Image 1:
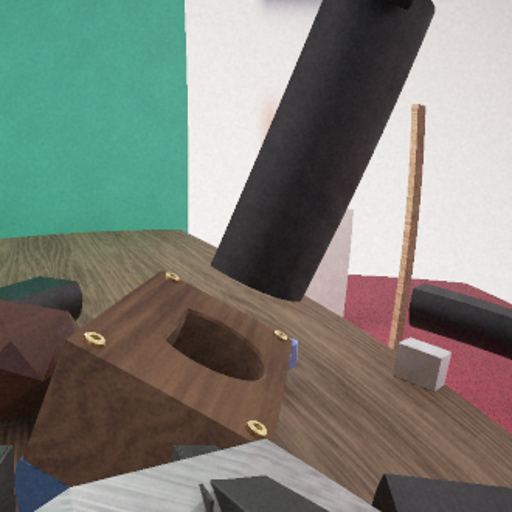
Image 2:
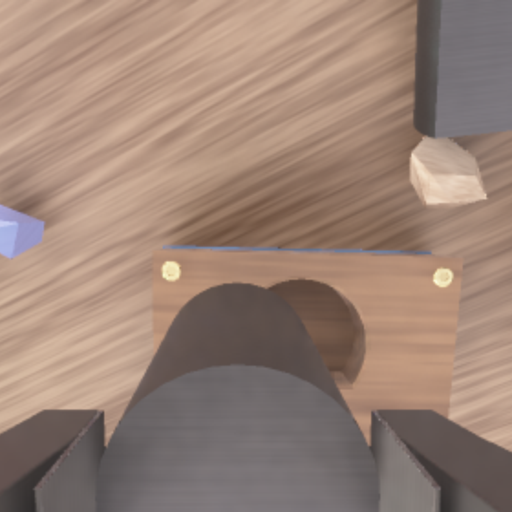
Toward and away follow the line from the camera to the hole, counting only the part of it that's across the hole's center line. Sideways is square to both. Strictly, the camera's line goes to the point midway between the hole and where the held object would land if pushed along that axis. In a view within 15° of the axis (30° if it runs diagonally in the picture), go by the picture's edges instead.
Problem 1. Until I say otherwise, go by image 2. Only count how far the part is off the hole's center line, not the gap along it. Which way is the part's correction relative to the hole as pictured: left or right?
Right
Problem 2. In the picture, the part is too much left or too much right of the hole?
Too much left
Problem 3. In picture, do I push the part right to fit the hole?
Yes
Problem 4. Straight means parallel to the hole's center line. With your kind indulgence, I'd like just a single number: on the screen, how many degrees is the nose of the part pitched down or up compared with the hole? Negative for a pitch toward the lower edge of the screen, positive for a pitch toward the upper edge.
+2°
